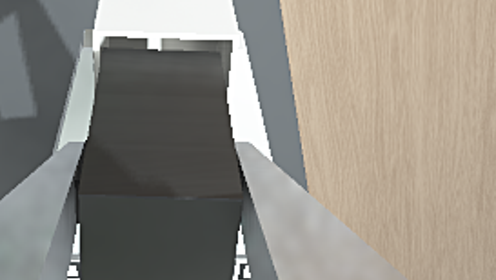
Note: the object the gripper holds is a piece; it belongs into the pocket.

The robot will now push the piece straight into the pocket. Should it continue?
Yes. It's lined up and straight, so push it straight in.
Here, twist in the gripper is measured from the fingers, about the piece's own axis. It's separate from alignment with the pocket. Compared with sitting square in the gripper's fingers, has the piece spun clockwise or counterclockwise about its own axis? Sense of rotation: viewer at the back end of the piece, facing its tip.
Clockwise
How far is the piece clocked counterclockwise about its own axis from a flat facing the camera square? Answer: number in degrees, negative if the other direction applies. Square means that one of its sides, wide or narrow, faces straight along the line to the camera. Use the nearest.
-2
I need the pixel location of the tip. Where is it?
x=159, y=98
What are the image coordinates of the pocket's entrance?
x=163, y=94
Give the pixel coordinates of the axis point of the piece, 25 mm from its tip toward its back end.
x=158, y=163
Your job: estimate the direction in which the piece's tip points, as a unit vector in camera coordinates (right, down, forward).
[-0.01, -0.47, 0.88]
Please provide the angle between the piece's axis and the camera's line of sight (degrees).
33
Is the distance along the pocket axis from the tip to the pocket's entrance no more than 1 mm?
Yes
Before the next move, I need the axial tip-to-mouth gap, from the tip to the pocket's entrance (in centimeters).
0.0
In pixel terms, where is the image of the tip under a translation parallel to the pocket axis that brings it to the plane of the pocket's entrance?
x=159, y=98
